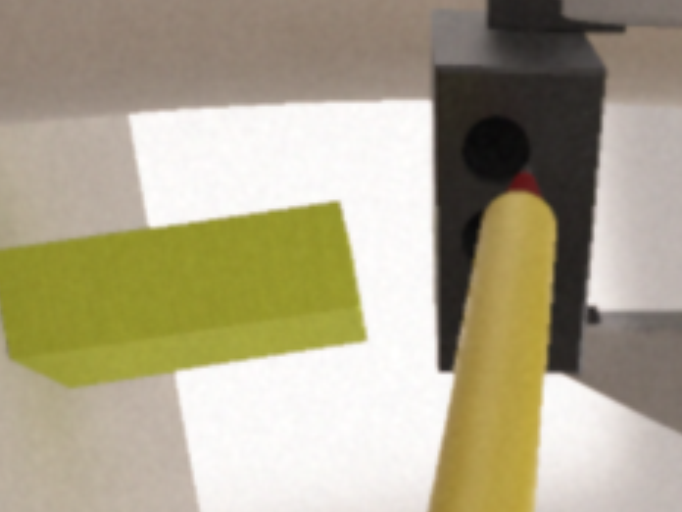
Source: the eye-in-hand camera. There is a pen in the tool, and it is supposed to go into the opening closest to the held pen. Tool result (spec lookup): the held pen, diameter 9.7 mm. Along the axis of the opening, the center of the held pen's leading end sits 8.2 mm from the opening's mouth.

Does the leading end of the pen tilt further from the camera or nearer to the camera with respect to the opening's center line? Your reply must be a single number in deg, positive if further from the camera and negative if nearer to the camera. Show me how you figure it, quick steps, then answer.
Leading end at (526, 168)
50 mm back along its center line: (505, 331)
If it were straight, that would be at (564, 301)
The difference has a component of 14.7 px further from the camera
At about 8.44 px/mm, that's 14.7 / 8.44 = 1.7 mm
Its back end leans asin(1.7 / 50) = 2° that way, so its leading end points nearer to the camera
Answer: -2
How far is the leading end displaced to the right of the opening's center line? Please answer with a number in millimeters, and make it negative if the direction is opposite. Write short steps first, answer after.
Leading end at (526, 168), opening at (496, 151)
Gap along the axis ≈ 8.2 mm
Pushed straight in, it lands at (522, 152)
Its miss has a component of 24.9 px to the right
Scale that way ≈ 6.63 px/mm
Offset = 24.9 / 6.63 = 3.8 mm
Answer: +3.8
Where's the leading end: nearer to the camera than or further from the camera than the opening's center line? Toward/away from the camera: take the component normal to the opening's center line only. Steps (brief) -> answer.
Leading end at (526, 168), opening at (496, 151)
Gap along the axis ≈ 8.2 mm
Pushed straight in, it lands at (522, 152)
Its miss has a component of 8.9 px further from the camera
Scale that way ≈ 6.79 px/mm
Offset = 8.9 / 6.79 = 1.3 mm
Answer: Further
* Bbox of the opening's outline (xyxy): [462, 115, 530, 185]
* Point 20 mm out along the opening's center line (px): (505, 192)
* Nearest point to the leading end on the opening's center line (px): (499, 167)
